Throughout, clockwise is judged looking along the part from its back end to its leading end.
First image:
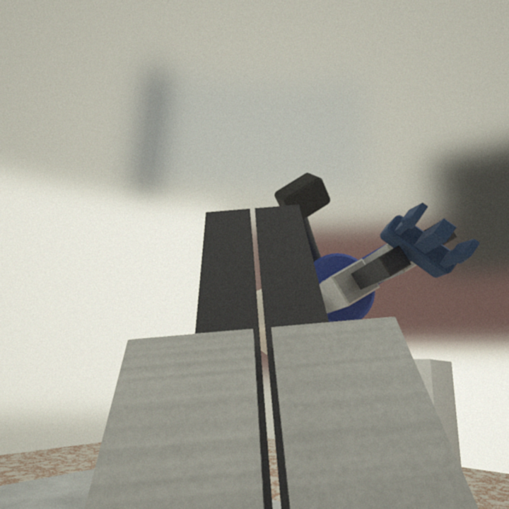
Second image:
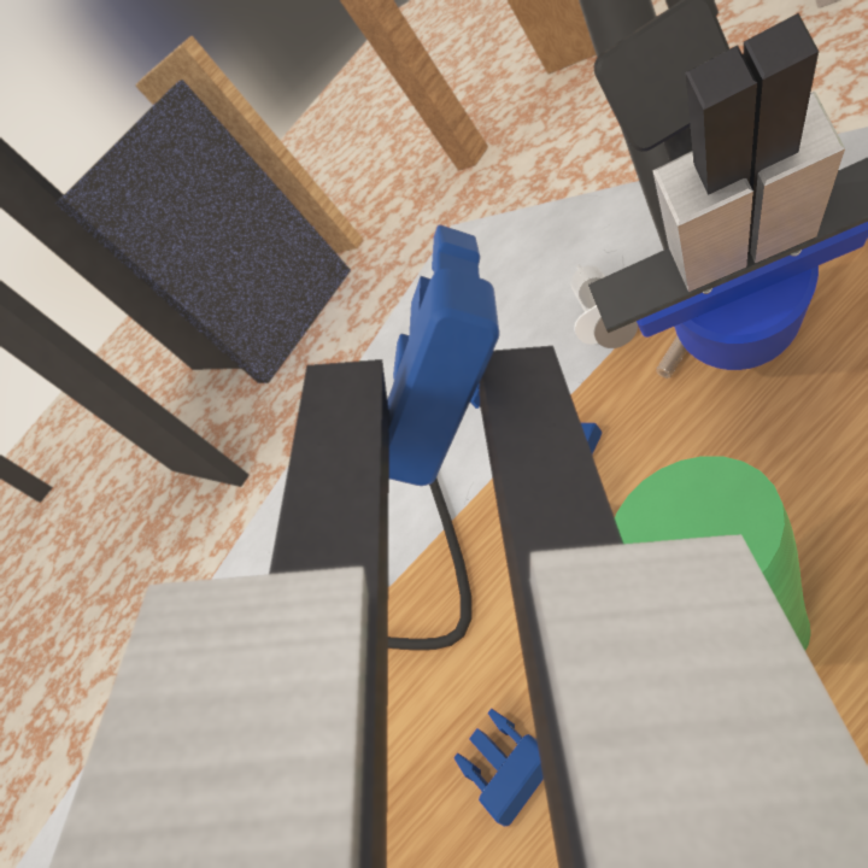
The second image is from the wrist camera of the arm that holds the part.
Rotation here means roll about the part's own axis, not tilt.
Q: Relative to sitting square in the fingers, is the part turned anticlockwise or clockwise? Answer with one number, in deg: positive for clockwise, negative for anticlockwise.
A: +21.9
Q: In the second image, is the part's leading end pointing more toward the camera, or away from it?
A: away
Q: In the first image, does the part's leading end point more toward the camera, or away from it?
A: toward
